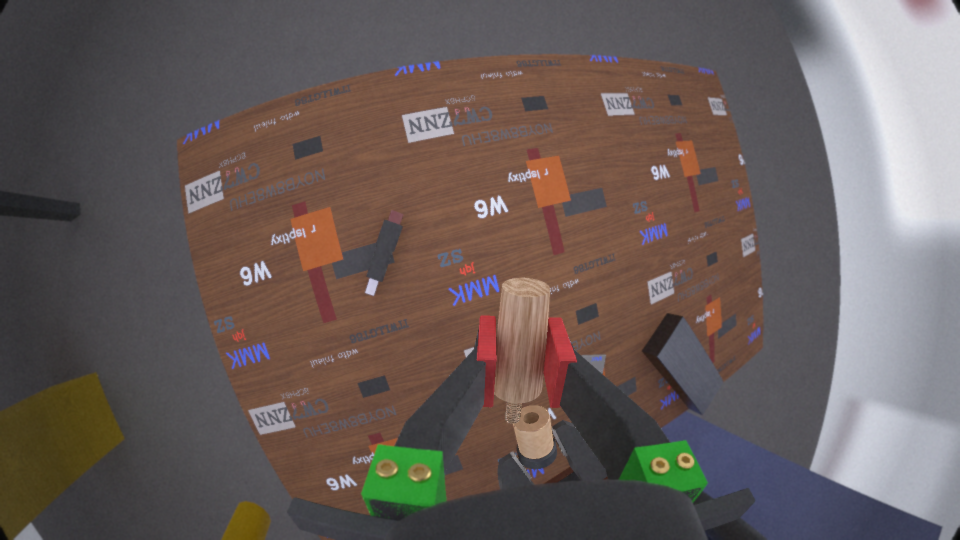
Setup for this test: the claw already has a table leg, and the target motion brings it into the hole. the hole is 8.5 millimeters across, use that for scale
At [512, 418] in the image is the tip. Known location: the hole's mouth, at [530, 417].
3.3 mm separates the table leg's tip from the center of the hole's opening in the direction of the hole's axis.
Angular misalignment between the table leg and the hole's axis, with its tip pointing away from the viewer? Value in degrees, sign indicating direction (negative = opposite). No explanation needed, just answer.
+1
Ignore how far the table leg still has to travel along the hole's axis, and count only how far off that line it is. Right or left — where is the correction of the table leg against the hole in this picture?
Right
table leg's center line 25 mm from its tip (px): [516, 382]
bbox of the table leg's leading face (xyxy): [505, 413, 519, 424]
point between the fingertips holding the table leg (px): [519, 339]
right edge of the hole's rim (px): [538, 416]
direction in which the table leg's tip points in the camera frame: [-0.03, 0.93, 0.36]
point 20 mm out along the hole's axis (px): [525, 390]
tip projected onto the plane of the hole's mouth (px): [513, 422]
